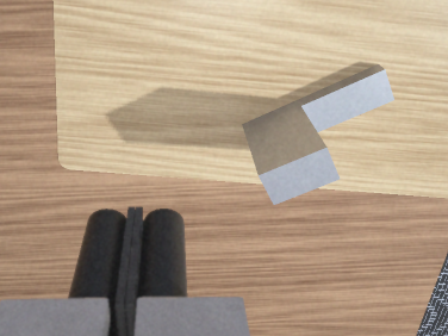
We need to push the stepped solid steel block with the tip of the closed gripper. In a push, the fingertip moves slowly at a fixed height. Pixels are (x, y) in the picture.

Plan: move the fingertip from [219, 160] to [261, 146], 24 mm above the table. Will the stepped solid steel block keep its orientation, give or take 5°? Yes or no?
Yes
